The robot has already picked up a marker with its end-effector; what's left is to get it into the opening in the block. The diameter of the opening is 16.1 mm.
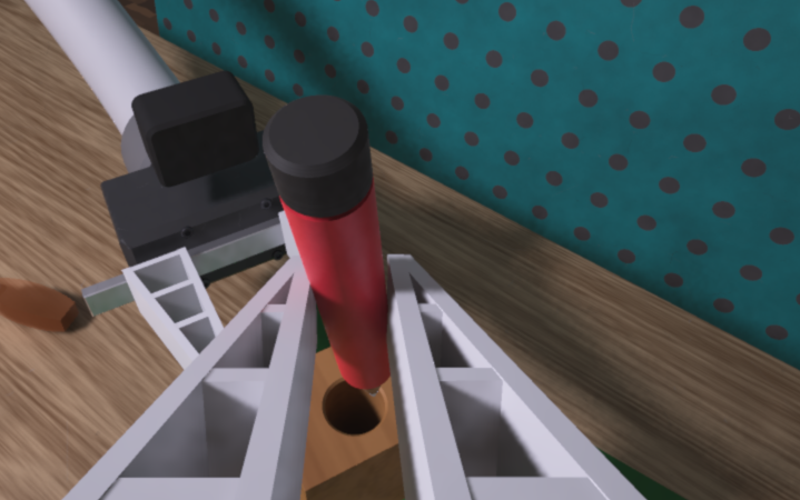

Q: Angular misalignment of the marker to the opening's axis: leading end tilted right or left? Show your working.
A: Leading end at (373, 394)
50 mm back along its center line: (356, 315)
If it were straight, that would be at (379, 276)
The difference has a component of 22.6 px left
At about 5.14 px/mm, that's 22.6 / 5.14 = 4.4 mm
Its rear end leans asin(4.4 / 50) = 5° that way, so its leading end points right
=> Right
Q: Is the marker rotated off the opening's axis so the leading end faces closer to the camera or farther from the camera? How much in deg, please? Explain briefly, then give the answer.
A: If it were straight, the marker would be seen about 27° from end-on
It's seen about 17° from end-on
Its rear end leans 27 - 17 = 10° closer to the camera, so its leading end points farther from the camera
=> Farther, 10 degrees
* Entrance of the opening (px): (354, 404)
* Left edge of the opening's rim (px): (324, 403)
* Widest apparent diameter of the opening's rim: 60 px
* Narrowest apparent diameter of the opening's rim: 56 px
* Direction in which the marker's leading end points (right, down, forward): [0.11, 0.52, 0.85]
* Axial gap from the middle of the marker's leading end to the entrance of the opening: 6.2 mm
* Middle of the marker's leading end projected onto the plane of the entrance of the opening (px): (373, 404)
